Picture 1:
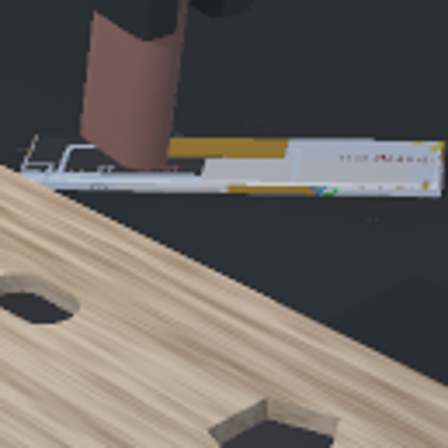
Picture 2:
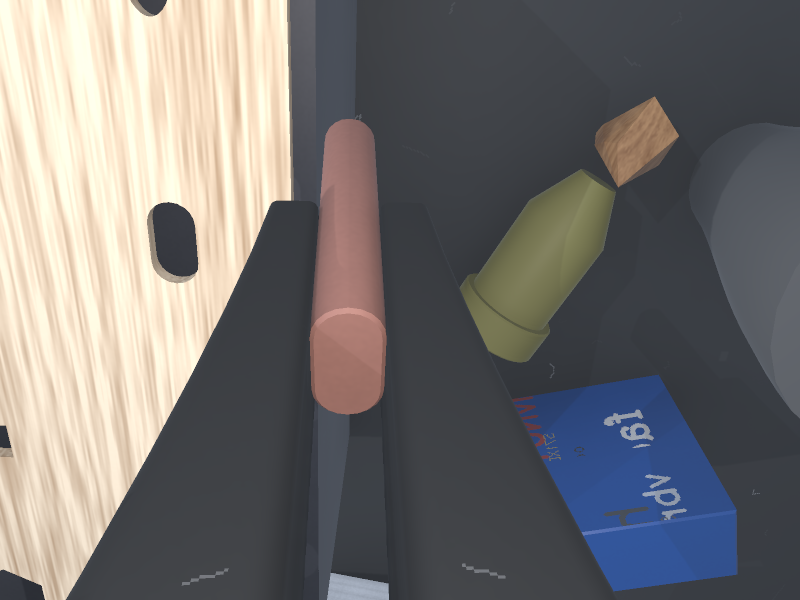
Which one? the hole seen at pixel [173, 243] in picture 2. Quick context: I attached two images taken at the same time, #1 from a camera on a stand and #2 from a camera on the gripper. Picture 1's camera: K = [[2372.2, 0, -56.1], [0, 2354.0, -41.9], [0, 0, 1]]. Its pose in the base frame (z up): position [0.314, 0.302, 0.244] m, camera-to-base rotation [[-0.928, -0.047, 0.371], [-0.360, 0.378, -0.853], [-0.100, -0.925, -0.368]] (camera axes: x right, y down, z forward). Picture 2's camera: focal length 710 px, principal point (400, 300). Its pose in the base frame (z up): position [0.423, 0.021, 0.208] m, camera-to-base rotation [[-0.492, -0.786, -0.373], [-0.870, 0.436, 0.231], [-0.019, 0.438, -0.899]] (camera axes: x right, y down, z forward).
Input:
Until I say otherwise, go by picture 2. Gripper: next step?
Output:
Swing the gripped part's rear end 4 degrees to the left and 10 degrees toward the top of the picture, pivoting on its tip. Shift the gripped part 29.1 mm to the left and 14.5 mm toward the bottom of the picture. Then push it straight in.
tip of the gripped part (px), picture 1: (123, 146)
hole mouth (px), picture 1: (30, 298)
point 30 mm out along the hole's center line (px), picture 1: (7, 68)
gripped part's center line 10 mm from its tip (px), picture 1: (131, 79)
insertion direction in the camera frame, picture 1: [0.10, 0.92, 0.37]
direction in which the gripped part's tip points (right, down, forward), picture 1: [-0.07, 0.89, 0.45]
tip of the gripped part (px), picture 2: (349, 161)
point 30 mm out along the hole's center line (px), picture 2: (97, 334)
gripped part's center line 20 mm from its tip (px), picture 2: (349, 232)
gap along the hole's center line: 4.0 mm
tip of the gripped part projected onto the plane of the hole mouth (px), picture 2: (351, 154)
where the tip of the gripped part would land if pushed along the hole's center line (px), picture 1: (125, 174)

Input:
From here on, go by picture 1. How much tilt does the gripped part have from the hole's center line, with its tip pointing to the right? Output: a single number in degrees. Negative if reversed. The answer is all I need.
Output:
-10

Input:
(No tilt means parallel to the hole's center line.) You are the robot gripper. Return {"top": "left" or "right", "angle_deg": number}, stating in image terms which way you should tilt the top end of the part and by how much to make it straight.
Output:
{"top": "left", "angle_deg": 10}
